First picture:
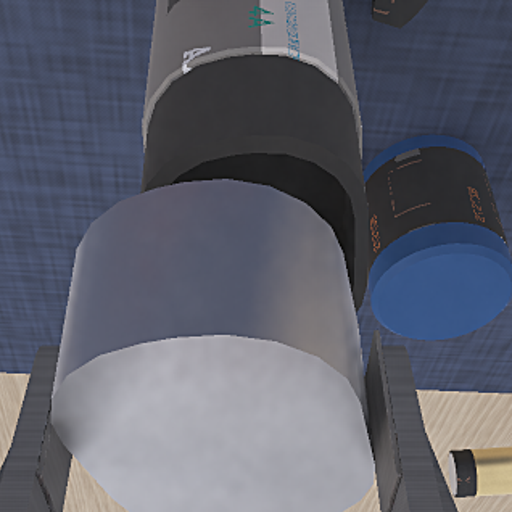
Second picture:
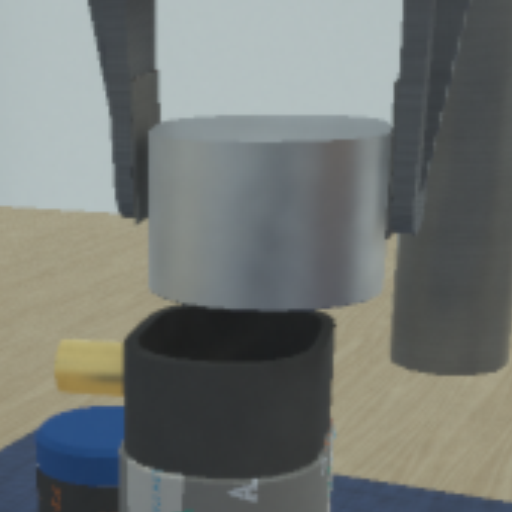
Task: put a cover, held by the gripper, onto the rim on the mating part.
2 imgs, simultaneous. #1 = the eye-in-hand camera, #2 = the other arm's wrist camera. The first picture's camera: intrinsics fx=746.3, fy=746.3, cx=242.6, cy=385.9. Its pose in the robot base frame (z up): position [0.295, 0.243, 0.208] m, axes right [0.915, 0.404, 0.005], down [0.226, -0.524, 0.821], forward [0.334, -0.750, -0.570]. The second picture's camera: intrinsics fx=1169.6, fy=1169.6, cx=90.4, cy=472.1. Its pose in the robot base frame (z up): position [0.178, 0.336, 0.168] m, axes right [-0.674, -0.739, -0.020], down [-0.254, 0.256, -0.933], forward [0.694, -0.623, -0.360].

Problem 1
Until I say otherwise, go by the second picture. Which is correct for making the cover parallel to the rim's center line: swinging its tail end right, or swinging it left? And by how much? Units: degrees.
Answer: 0°

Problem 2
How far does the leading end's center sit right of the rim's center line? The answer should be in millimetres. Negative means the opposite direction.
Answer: 6.7

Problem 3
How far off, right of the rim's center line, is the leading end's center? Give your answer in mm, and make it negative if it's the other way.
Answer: 6.7

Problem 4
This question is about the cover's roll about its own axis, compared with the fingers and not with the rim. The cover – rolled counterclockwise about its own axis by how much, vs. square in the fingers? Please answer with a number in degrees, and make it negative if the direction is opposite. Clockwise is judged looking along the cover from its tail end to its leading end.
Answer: 14

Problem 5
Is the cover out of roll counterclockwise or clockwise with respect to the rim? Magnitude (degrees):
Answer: counterclockwise, 8°
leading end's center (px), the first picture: (225, 312)
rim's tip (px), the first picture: (258, 260)
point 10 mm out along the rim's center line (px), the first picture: (259, 299)
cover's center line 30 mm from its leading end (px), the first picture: (223, 452)
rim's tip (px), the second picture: (232, 330)
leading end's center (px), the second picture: (265, 276)
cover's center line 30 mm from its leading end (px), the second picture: (270, 129)
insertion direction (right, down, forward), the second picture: [0.02, 0.93, 0.36]
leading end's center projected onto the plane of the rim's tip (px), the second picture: (263, 330)
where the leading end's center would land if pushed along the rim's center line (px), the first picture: (225, 266)
